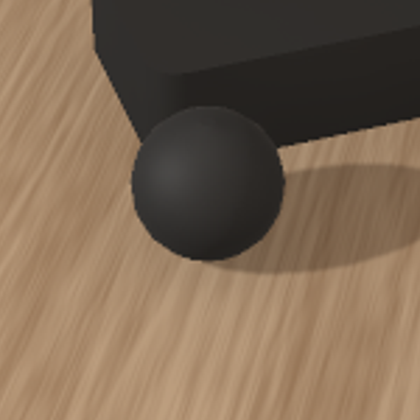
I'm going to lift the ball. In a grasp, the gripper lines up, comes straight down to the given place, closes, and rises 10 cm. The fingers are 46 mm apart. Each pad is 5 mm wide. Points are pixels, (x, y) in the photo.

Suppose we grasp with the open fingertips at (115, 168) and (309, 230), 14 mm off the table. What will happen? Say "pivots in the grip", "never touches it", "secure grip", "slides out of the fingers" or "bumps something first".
secure grip
